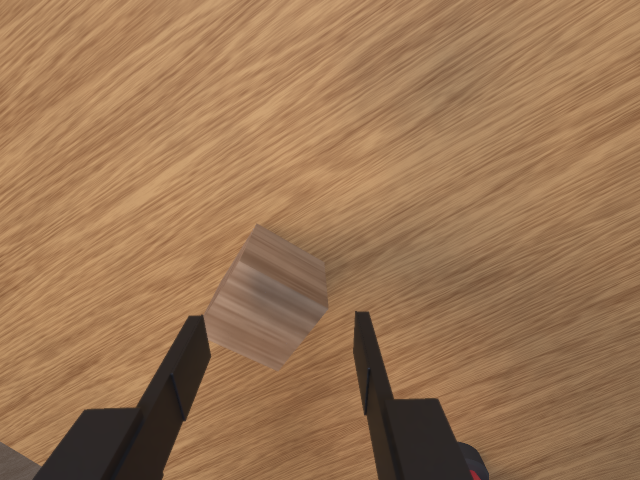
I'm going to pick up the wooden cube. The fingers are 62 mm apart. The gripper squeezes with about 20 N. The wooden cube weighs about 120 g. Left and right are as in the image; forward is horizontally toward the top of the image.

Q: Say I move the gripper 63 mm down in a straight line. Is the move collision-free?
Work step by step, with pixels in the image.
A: Path of the gripper's tip: (281, 334) to (290, 263)
Height above the table: 106 mm to 43 mm
After 47 mm, a finger hits the wooden cube at (235, 294).
Answer: No
